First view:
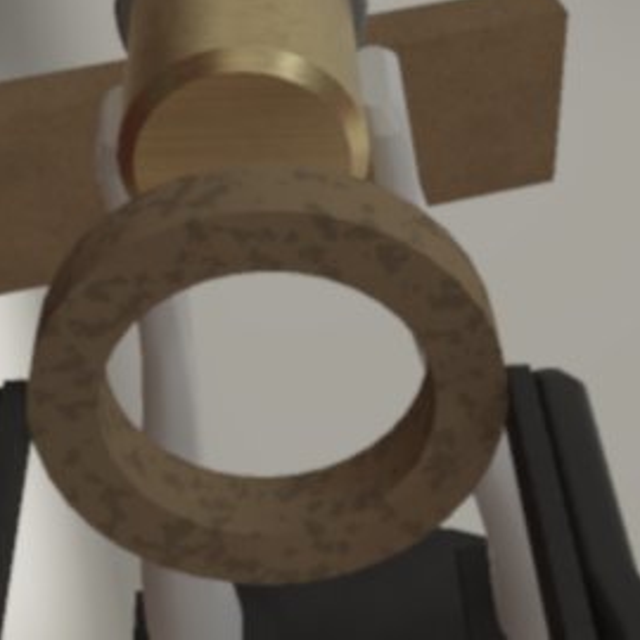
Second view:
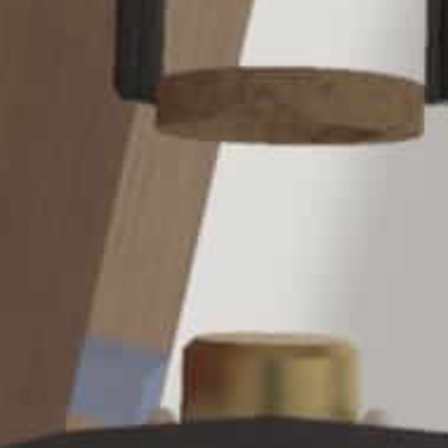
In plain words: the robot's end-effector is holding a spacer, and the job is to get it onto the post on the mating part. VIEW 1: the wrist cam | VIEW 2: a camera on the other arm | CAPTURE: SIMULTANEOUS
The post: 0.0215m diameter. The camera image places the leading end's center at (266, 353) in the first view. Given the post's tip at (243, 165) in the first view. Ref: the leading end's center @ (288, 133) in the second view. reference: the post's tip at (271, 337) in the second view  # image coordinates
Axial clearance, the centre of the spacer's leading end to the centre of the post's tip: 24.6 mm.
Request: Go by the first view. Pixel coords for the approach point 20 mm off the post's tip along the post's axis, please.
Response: (244, 318)
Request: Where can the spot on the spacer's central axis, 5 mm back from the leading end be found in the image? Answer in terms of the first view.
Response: (267, 402)
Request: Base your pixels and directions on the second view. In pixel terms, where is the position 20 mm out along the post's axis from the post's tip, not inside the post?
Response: (275, 171)
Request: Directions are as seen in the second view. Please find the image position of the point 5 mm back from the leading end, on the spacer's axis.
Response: (289, 93)
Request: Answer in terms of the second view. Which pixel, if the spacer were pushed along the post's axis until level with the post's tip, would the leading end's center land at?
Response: (284, 337)
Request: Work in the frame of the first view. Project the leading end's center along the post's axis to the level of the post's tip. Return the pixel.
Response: (260, 159)
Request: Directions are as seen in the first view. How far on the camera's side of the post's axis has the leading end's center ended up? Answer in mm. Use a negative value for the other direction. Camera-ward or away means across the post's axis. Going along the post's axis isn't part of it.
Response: 0.6
